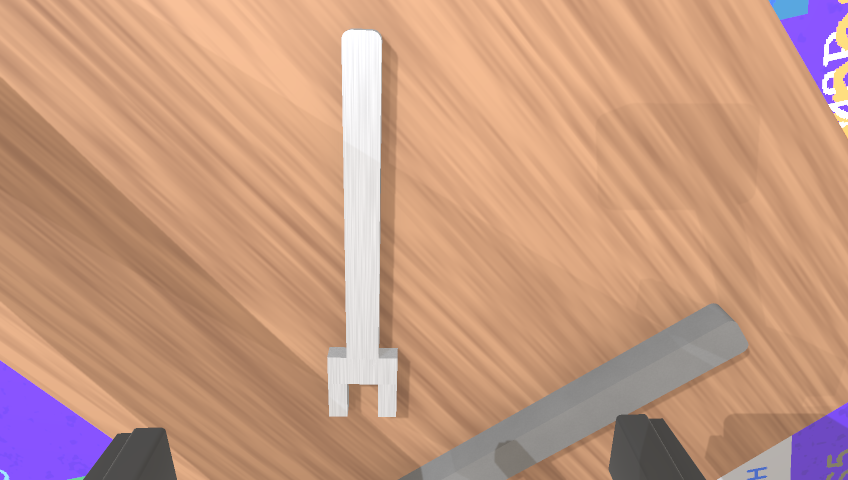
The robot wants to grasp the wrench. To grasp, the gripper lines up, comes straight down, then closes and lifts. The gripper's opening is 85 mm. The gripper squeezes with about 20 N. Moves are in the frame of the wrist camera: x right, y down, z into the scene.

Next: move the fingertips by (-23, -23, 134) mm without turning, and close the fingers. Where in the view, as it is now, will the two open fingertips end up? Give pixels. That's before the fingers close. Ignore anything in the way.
(256, 282) and (456, 278)

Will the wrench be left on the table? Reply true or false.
true
